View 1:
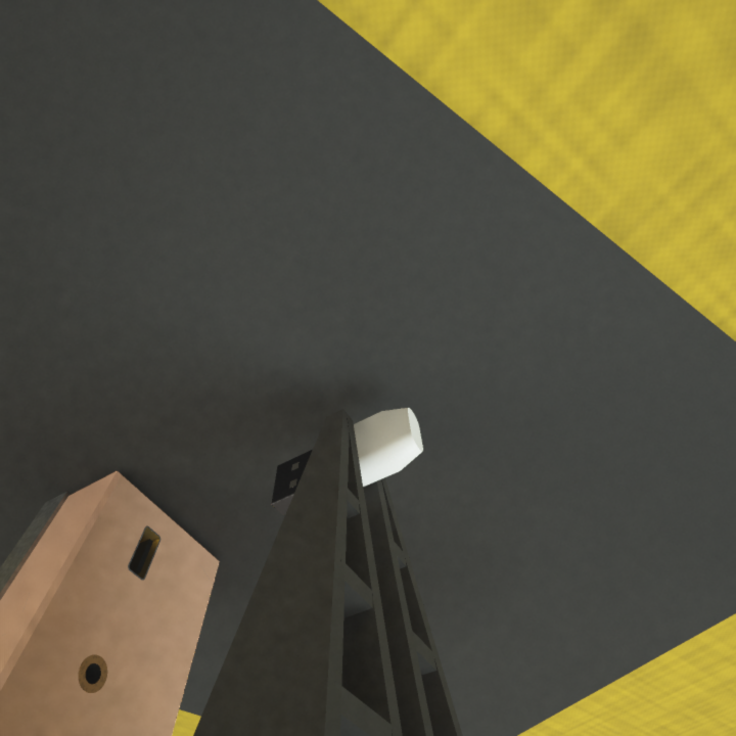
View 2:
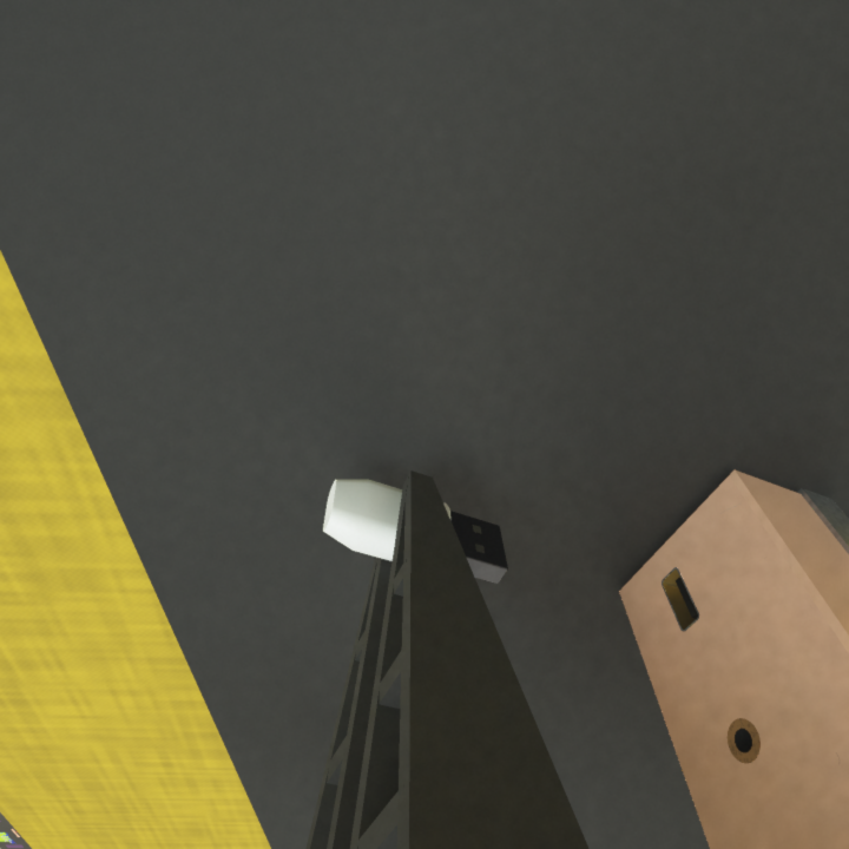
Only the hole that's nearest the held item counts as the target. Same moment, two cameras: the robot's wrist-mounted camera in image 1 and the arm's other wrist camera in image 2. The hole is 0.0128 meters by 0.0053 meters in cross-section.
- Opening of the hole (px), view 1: (145, 552)
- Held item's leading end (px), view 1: (279, 490)
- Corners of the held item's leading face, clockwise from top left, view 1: (276, 465), (287, 476), (282, 516), (270, 504)
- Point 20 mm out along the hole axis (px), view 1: (206, 524)
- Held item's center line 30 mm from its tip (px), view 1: (393, 438)
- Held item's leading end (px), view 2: (499, 553)
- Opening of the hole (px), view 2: (679, 598)
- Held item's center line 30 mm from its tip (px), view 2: (356, 512)
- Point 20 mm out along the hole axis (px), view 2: (600, 575)
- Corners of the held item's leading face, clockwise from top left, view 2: (500, 525), (509, 569), (498, 584), (490, 539)
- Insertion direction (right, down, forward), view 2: [0.92, 0.31, 0.23]
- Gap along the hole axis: 43.1 mm
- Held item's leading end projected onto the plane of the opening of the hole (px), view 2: (677, 606)
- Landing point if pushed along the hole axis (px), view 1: (140, 552)
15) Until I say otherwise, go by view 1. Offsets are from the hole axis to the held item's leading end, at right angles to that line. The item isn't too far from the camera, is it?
No, it isn't.
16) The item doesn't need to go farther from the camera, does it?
Yes, it does.
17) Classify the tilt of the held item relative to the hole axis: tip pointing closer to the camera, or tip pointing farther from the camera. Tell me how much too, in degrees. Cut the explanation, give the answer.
0°
